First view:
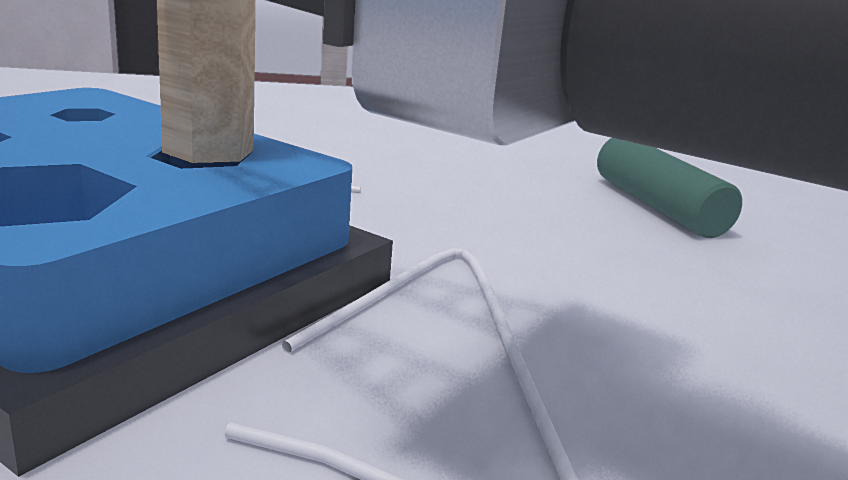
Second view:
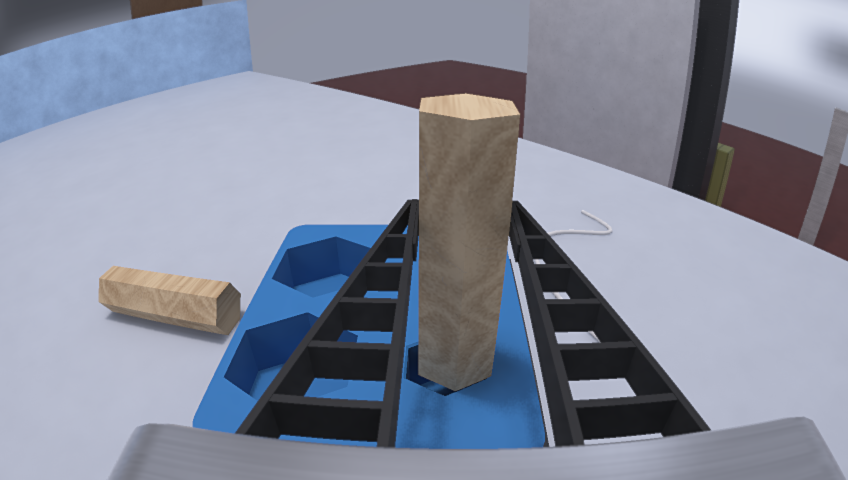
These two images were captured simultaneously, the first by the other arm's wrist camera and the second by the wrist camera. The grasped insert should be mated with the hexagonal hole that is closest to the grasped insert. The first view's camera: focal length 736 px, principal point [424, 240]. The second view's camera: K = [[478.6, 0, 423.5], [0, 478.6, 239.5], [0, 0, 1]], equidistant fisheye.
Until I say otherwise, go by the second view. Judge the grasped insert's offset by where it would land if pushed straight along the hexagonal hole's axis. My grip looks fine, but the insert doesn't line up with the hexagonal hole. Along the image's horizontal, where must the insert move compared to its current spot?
To the left of it.
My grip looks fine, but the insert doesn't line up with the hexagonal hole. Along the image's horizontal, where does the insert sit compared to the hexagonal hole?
To the right of it.
